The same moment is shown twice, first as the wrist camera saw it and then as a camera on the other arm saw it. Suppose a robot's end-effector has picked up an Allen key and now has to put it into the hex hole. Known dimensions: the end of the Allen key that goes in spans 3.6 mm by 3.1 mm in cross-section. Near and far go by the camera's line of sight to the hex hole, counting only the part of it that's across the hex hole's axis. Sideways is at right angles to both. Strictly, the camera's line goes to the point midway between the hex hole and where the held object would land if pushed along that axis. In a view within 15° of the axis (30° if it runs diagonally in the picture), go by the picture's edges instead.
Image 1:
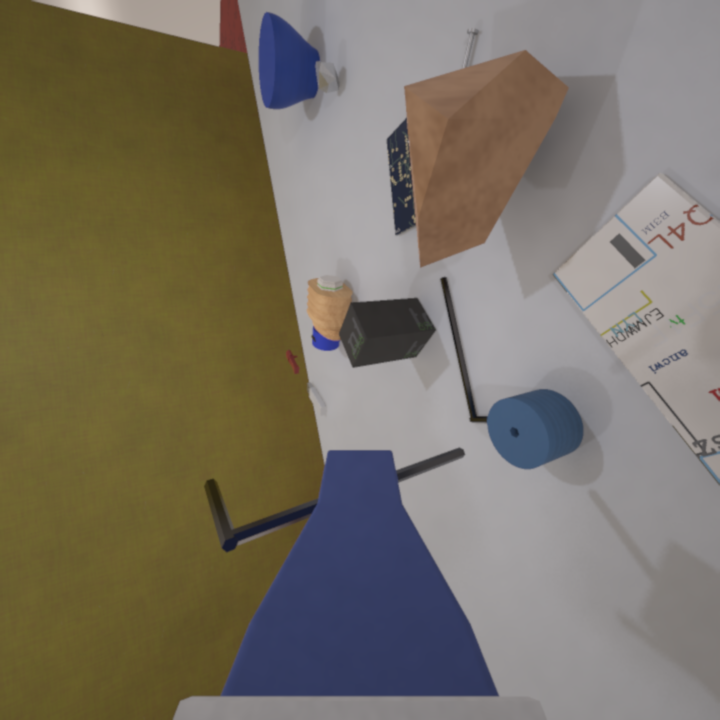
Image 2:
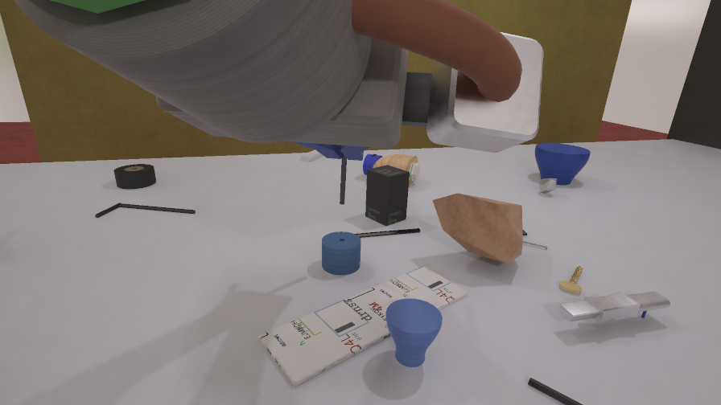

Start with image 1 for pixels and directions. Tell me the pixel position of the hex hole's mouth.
[514, 432]

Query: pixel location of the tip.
[461, 452]

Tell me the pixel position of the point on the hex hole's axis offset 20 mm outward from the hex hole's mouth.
[474, 445]

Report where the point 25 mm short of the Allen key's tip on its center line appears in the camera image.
[403, 474]

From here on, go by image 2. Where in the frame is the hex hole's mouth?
[341, 239]

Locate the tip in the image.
[342, 203]

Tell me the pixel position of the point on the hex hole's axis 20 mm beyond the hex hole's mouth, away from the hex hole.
[342, 212]

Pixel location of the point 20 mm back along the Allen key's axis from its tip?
[343, 175]

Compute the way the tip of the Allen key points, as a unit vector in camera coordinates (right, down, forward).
[-0.06, 0.89, 0.45]

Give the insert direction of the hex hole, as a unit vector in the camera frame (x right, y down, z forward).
[-0.03, 0.93, 0.36]

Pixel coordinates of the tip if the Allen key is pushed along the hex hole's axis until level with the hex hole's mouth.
[341, 240]

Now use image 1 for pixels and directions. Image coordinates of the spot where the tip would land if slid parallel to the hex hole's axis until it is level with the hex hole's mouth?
[516, 433]

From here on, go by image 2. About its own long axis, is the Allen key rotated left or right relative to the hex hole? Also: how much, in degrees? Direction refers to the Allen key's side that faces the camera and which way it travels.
Unclear from this view: somewhere between 14° left and 14° right. A closer look or another angle would help.

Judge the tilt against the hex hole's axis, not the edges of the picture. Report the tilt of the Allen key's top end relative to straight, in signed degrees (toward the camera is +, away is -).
+5°

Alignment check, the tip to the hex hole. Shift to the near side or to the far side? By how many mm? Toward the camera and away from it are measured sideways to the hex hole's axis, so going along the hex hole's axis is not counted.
1.0 mm to the far side

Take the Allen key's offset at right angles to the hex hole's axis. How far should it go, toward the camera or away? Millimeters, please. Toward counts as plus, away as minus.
-1.0 mm

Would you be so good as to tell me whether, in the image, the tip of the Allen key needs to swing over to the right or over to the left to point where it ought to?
It needs to swing 2° over to the right.

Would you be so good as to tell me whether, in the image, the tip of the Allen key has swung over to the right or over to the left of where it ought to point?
It has swung 2° over to the left.

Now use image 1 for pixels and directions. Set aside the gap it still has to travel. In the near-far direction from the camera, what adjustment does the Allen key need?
Move it farther from the camera.

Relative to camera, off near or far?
Near
